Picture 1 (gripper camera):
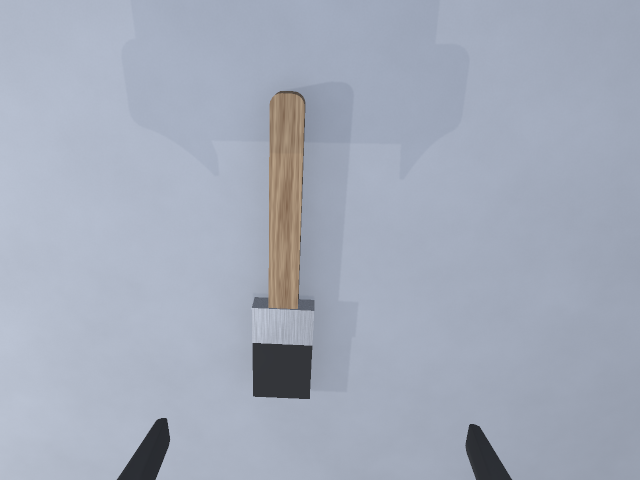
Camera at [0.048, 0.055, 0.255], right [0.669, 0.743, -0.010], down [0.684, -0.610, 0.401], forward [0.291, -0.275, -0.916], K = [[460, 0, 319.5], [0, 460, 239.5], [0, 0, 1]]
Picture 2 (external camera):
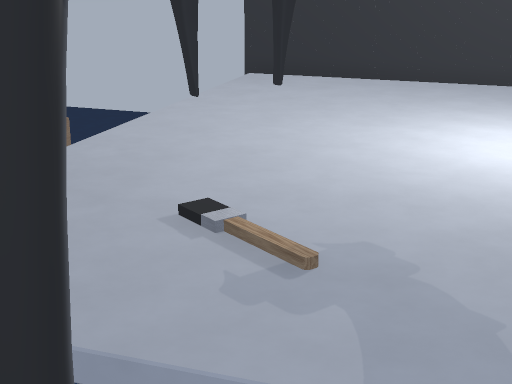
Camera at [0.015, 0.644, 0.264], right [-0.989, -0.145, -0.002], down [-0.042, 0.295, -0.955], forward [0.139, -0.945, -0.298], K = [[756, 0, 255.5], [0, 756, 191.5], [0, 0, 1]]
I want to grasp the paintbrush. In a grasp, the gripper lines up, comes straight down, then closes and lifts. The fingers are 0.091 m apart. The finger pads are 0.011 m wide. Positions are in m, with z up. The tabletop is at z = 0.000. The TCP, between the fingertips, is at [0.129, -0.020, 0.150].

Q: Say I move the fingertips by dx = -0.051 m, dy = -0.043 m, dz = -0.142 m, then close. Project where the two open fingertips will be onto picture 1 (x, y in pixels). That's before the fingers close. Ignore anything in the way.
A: [129, 227] and [285, 230]

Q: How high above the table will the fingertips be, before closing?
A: 0.008 m

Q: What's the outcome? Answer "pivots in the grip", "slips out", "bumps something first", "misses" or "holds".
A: bumps something first
